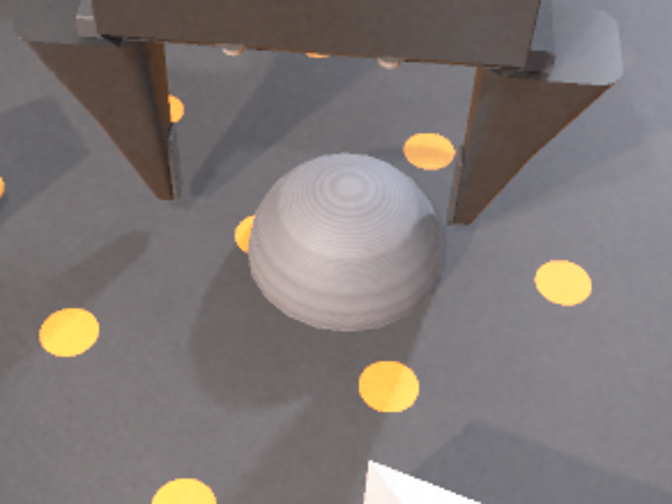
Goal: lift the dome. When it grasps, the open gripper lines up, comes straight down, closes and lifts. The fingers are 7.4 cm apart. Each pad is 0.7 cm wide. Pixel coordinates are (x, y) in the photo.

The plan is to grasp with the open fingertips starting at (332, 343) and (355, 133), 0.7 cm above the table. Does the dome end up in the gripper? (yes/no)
yes
